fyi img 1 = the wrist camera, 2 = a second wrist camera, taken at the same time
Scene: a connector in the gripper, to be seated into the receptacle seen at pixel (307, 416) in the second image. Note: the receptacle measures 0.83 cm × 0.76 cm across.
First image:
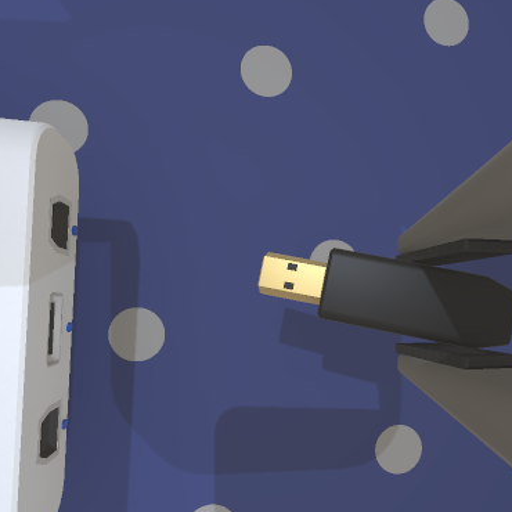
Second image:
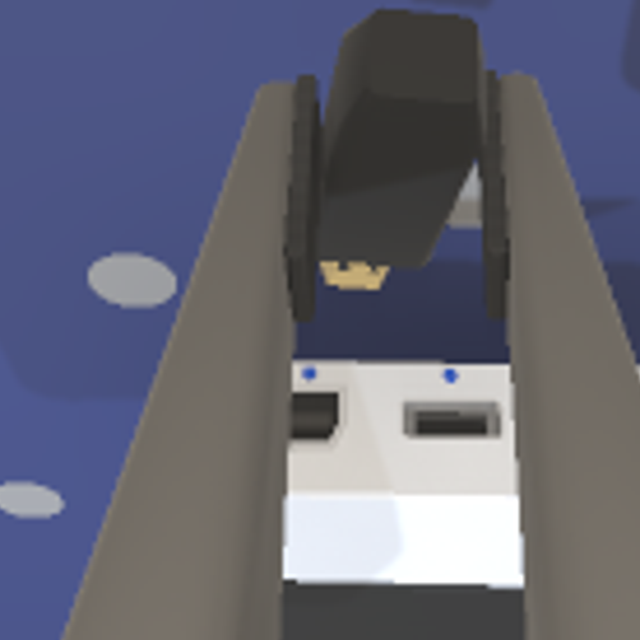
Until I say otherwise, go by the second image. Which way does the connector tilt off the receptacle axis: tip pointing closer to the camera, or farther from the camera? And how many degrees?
farther, 15 degrees
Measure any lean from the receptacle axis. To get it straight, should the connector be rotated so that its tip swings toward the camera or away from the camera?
Toward the camera
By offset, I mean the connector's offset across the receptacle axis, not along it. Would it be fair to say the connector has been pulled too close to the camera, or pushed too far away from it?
pulled
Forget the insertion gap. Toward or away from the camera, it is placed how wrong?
Too much toward the camera
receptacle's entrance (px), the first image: [60, 224]
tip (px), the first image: [264, 272]
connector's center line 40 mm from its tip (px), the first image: [474, 313]
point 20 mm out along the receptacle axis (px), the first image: [173, 232]
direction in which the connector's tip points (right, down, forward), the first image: [-0.98, -0.19, 0.09]
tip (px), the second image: [353, 257]
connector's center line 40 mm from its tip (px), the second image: [413, 87]
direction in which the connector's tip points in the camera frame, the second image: [-0.10, 0.45, 0.89]
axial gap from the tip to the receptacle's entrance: 38 mm
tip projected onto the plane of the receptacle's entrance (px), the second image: [357, 429]
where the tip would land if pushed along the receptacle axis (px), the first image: [54, 260]
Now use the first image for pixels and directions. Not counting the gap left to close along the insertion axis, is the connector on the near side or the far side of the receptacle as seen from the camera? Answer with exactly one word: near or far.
near
